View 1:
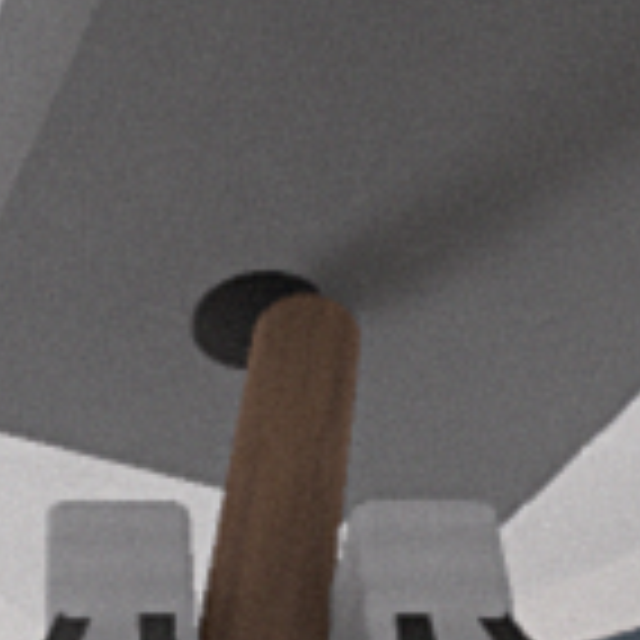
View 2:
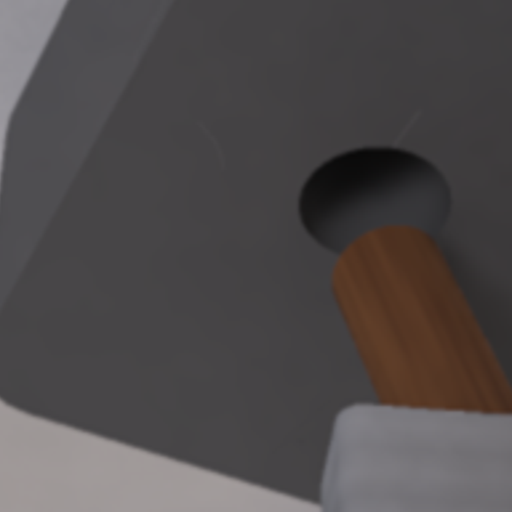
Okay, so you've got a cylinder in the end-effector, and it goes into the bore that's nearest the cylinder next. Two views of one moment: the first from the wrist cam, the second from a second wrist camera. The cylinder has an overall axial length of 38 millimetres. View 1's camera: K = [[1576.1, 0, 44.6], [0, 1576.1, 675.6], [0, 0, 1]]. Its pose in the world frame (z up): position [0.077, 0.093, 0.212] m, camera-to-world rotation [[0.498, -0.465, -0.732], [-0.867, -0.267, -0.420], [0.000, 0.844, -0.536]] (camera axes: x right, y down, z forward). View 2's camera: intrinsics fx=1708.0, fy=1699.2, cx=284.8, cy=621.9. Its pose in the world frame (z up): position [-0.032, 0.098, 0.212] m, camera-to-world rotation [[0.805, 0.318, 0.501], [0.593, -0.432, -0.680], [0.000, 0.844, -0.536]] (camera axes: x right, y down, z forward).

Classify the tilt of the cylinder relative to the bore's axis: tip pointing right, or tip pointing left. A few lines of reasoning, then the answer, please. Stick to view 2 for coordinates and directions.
Tip at (383, 265)
10 mm back along its center line: (429, 364)
If it were straight, that would be at (388, 389)
The difference has a component of 42.3 px right
At about 17.19 px/mm, that's 42.3 / 17.19 = 2.5 mm
Its back end leans asin(2.5 / 10) = 14° that way, so its tip points left
So: left

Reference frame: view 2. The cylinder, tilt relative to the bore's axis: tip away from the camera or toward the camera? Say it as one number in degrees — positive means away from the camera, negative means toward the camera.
9

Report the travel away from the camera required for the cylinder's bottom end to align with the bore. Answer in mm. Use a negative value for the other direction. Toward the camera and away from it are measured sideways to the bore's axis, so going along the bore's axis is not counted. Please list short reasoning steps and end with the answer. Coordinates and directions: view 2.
View 2: tip at (383, 265), bore at (374, 205)
View 1: tip at (308, 334), bore at (259, 321)
Let g be the gap along the axis, d the offset away from view 2's camera, and s the offset to the right in view 2
s ≈ 0.4 mm
In view 2 it looks 3.7 mm out along the axis: 0.69 g + 0.72 d = 3.7
In view 1 it looks 3.1 mm across the axis (right is positive): 1.0 d = 3.1
Solving: g = 2.1 mm, d = 3.1 mm
So: -3.1

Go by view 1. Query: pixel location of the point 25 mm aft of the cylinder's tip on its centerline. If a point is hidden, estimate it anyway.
(271, 579)

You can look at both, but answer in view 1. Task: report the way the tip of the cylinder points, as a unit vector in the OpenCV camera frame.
[0.20, -0.69, 0.69]

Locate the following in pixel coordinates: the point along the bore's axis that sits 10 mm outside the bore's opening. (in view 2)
(379, 328)

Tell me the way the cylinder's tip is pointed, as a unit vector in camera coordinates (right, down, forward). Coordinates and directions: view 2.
[-0.23, -0.72, 0.66]

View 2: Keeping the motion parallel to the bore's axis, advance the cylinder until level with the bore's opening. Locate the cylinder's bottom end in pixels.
(382, 241)

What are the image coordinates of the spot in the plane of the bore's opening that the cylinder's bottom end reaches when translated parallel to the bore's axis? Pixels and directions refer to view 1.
(305, 311)
